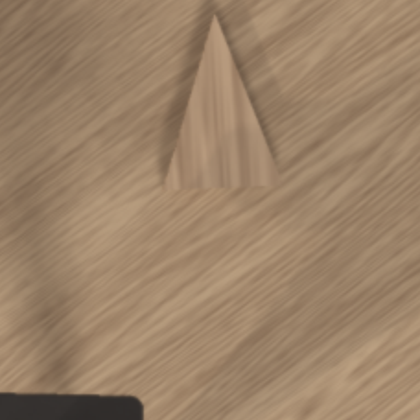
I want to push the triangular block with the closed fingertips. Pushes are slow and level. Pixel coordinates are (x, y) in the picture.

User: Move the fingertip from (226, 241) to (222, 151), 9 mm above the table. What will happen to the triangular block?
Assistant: It slides along with almost no turn.
